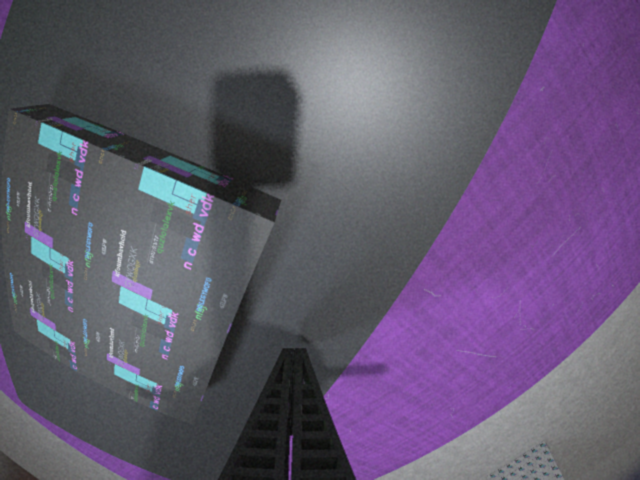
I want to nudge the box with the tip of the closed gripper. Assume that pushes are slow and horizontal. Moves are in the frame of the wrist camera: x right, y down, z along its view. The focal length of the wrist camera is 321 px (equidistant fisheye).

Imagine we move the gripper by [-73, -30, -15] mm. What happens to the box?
It slides along with almost no turn.
